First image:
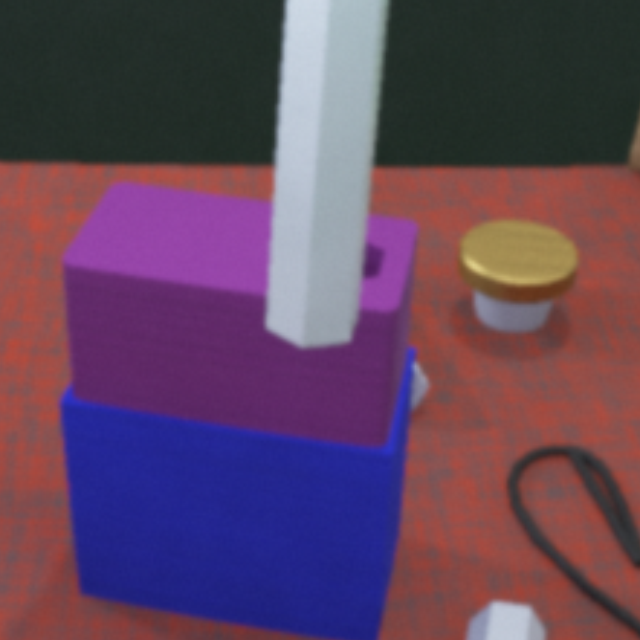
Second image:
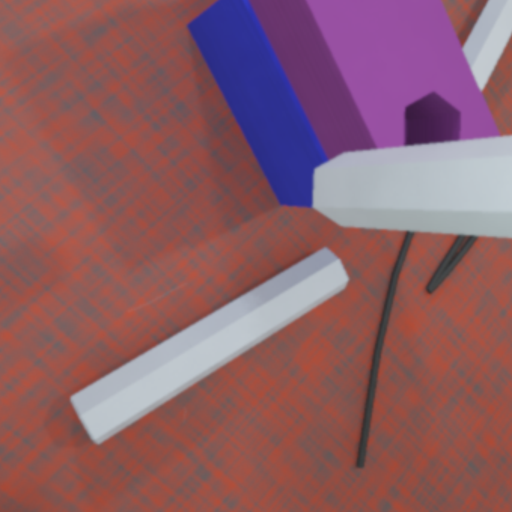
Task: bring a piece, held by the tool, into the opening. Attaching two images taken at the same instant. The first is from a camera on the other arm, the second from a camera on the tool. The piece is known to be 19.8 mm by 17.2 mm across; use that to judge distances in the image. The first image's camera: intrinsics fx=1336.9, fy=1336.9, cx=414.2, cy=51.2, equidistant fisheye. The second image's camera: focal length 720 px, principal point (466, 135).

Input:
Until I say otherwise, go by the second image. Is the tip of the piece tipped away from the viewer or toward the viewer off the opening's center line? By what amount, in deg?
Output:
toward, 4°
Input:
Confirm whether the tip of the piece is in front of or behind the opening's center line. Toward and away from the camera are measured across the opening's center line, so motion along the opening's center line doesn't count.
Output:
in front
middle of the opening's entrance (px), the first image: (339, 257)
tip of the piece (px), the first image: (312, 325)
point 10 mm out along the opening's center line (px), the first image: (341, 220)
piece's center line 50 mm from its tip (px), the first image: (329, 101)
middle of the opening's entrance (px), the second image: (433, 128)
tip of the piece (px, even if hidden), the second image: (341, 189)
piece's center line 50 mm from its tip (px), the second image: (449, 187)
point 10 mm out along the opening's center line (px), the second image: (450, 126)
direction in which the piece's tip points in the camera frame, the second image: [-0.61, 0.07, 0.79]
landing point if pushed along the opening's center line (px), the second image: (332, 189)
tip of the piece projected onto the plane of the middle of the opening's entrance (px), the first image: (311, 349)
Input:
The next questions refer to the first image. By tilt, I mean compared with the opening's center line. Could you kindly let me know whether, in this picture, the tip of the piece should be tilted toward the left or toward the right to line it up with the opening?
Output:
The tip should be tilted toward the right.
